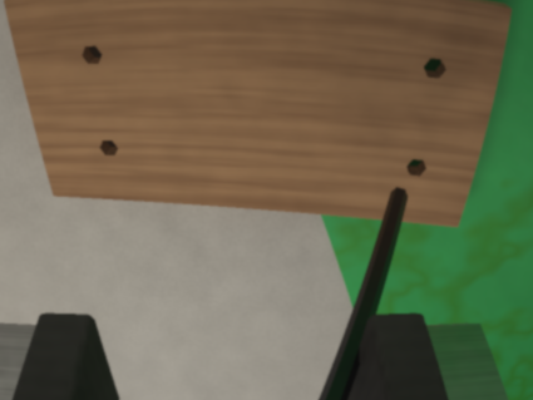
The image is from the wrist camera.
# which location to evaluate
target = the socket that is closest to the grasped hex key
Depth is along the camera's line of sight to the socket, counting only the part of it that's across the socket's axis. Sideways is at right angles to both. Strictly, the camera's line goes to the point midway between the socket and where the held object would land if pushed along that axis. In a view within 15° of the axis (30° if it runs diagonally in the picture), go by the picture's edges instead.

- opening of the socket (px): [416, 167]
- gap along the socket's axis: 8.8 mm
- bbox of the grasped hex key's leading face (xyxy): [391, 186, 407, 201]
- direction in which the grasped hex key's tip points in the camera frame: [0.46, -0.62, 0.63]
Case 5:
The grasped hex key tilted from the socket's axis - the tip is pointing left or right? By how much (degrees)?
right, 15 deg
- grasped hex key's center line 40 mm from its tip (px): [337, 387]
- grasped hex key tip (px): [399, 193]
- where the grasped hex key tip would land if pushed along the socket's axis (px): [393, 166]
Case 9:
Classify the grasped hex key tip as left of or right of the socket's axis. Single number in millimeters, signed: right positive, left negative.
-4.1
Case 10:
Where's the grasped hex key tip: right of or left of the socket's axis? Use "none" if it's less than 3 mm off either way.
left
